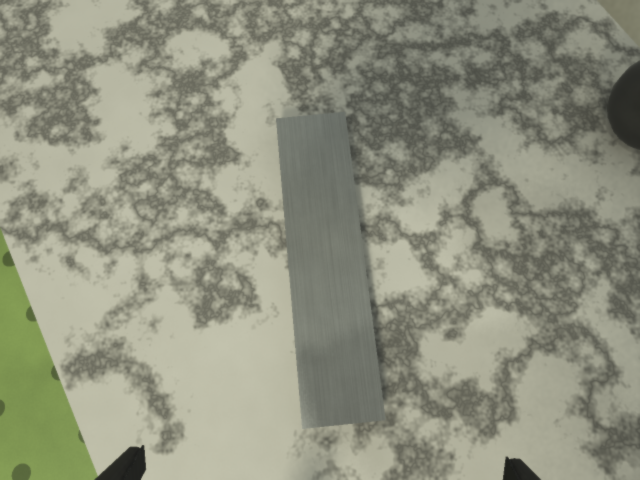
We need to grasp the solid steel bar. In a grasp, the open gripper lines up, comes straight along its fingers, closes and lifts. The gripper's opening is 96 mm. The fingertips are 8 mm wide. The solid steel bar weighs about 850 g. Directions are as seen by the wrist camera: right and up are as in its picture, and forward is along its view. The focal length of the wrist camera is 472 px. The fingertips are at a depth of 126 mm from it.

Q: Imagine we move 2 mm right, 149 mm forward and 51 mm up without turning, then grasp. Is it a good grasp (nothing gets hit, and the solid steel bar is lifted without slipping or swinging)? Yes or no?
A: Yes

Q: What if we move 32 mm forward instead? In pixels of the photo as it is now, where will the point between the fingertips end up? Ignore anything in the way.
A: (322, 417)

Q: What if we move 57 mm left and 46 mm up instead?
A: (111, 292)

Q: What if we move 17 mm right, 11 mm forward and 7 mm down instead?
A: (381, 467)

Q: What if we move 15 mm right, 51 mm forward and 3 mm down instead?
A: (361, 406)

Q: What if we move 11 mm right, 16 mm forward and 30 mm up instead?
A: (358, 339)

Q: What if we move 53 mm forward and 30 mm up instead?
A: (322, 318)
